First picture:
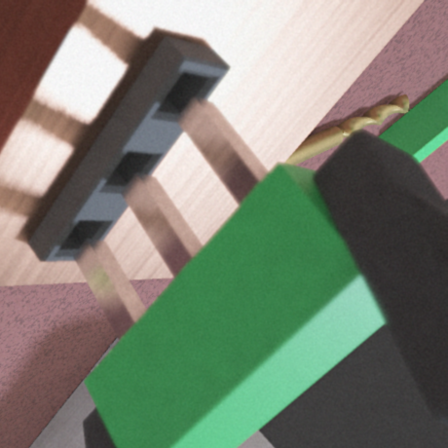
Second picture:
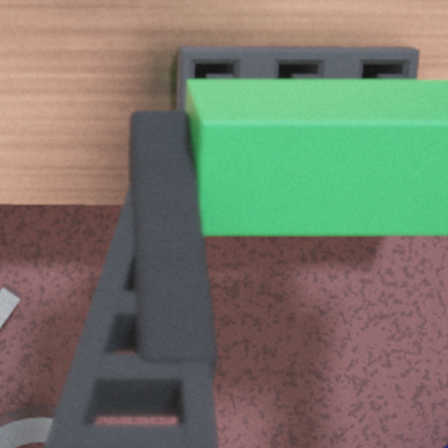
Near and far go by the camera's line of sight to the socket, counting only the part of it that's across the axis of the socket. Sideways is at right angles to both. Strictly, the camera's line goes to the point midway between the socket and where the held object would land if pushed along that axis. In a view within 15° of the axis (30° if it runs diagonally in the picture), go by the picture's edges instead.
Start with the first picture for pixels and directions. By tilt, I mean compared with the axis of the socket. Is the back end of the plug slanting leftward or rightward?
It slants leftward.

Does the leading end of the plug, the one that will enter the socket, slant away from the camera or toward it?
away
